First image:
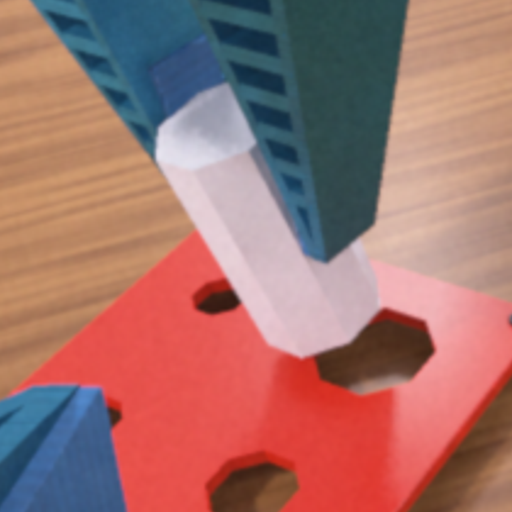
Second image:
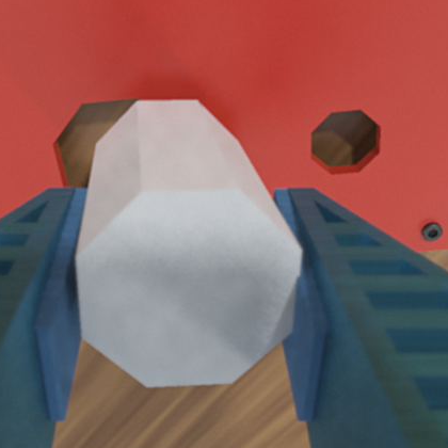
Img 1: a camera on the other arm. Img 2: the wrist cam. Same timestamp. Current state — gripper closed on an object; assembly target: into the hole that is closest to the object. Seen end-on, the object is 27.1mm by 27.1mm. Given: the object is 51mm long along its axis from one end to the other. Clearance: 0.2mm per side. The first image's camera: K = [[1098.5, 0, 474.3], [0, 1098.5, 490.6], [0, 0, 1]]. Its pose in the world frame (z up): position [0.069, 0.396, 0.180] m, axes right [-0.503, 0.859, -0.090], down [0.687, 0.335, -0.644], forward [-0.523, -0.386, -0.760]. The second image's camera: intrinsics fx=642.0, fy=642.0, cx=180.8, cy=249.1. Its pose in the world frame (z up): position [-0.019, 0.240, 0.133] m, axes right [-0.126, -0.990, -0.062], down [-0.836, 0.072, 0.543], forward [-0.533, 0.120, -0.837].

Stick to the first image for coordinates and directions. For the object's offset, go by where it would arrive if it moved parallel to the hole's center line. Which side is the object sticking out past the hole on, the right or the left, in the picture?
left

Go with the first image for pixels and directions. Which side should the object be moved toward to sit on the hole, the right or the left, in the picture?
right

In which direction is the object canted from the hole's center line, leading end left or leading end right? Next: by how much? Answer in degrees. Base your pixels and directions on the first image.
11° right

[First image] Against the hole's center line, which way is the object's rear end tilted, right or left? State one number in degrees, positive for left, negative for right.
11

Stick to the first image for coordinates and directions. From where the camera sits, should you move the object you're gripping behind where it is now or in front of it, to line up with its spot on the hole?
In front

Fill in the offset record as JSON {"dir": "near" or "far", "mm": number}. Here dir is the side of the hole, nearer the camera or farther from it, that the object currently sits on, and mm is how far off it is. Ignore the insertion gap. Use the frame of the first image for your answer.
{"dir": "far", "mm": 6.0}
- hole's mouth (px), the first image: (373, 349)
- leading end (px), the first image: (323, 309)
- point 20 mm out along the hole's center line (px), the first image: (359, 281)
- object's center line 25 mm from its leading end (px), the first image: (277, 224)
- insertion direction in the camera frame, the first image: [0.09, 0.64, 0.76]
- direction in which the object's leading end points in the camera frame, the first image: [0.28, 0.59, 0.75]
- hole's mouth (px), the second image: (121, 163)
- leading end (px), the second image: (167, 170)
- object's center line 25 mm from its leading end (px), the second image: (176, 217)
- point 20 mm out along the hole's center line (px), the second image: (106, 210)
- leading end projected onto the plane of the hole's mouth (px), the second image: (171, 150)
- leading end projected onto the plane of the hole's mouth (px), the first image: (331, 341)
